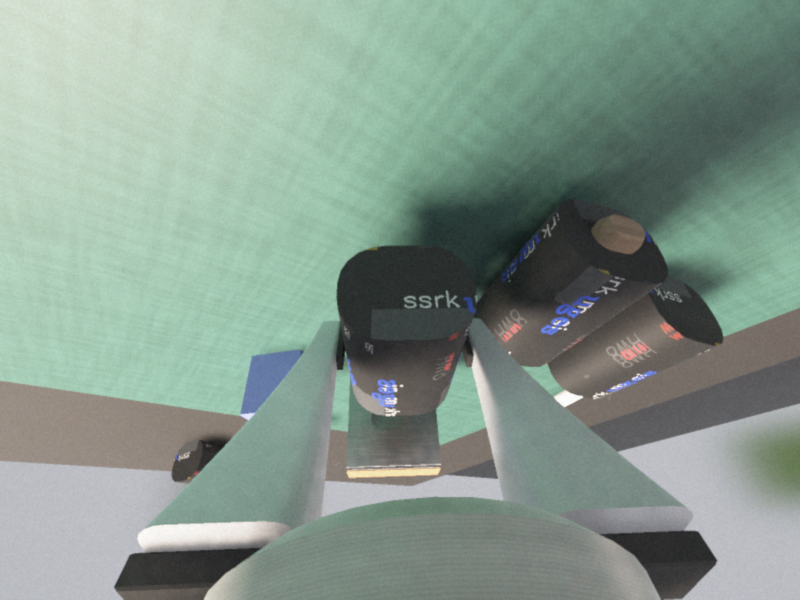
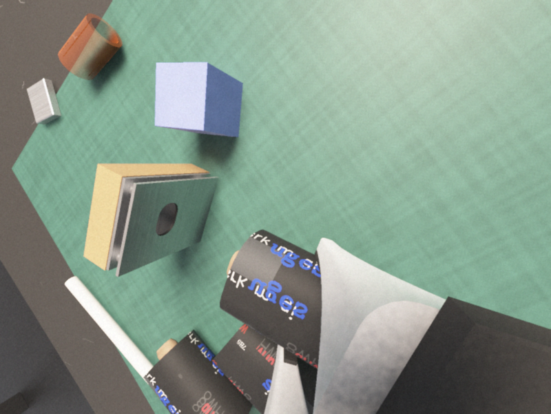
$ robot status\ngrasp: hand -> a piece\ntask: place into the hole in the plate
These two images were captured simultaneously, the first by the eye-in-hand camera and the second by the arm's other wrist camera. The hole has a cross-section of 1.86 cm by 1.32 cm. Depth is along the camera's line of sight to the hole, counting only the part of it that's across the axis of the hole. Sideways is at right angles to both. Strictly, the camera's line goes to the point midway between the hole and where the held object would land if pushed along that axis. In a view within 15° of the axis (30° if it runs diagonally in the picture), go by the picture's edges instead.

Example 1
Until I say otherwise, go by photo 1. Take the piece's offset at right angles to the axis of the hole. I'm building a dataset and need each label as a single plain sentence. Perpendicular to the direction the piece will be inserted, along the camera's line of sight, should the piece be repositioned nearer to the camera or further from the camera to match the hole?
It should be repositioned nearer to the camera.
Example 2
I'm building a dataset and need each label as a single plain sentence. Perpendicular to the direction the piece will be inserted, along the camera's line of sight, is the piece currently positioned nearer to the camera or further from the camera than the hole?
It is positioned further from the camera.
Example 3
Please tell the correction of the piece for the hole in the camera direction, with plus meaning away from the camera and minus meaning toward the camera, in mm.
-2 mm
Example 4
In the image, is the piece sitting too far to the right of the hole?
Yes
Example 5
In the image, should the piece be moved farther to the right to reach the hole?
No
